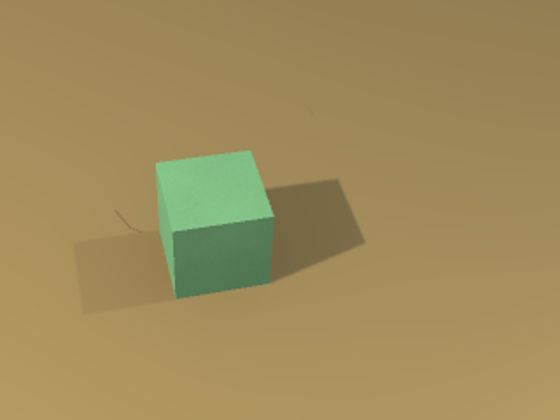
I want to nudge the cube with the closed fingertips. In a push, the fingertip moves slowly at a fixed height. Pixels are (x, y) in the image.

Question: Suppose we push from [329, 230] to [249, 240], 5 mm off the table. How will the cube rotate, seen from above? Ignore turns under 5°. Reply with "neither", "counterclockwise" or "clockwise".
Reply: neither
